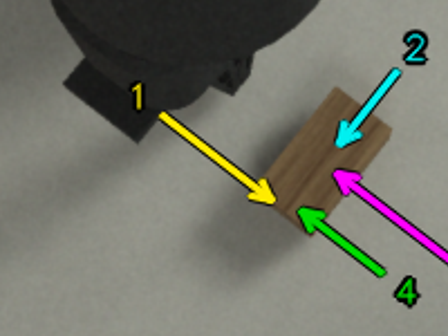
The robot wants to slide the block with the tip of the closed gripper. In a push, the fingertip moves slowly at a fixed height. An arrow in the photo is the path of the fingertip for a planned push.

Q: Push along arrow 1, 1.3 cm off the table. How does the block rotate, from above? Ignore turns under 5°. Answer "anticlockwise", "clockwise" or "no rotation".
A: anticlockwise

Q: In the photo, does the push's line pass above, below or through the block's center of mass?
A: Below it

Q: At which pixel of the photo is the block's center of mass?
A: (323, 162)

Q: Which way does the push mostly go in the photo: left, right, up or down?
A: right

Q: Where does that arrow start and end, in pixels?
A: From (162, 115) to (270, 199)
